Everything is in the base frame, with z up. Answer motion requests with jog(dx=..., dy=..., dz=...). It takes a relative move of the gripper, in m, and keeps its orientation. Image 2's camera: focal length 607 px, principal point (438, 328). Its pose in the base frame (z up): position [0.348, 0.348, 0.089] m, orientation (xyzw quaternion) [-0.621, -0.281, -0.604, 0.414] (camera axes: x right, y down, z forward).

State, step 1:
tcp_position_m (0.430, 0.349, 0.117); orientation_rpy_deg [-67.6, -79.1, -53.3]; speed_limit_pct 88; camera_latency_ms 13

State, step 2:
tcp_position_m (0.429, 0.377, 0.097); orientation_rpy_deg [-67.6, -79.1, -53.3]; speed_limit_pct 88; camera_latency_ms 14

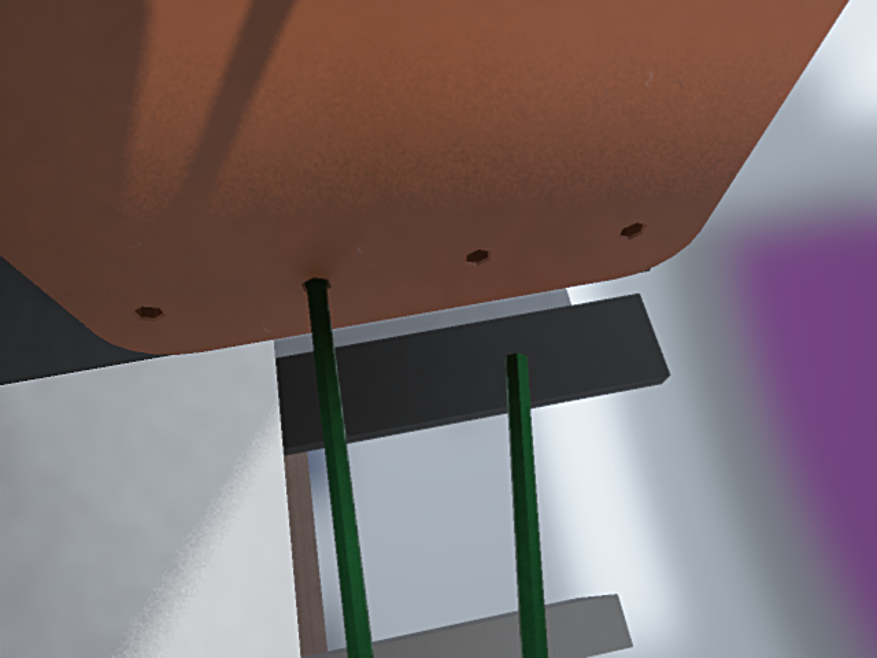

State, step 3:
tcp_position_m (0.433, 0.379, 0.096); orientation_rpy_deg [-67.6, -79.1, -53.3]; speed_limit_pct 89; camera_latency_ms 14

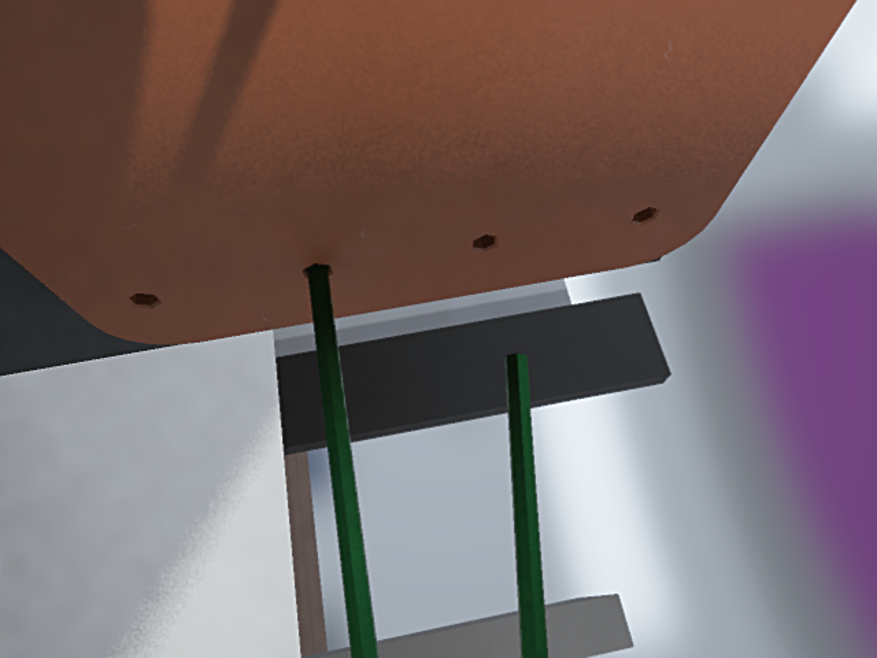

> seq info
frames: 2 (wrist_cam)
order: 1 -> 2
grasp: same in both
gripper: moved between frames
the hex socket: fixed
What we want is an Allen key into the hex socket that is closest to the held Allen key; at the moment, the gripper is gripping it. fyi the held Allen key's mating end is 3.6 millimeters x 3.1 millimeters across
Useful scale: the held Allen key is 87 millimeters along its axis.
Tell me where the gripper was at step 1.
(0.430, 0.349, 0.117)

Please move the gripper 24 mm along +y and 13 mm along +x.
jog(dx=0.013, dy=0.024, dz=0.000)

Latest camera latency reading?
14 ms

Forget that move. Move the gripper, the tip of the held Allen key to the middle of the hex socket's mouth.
jog(dx=-0.012, dy=0.017, dz=0.000)
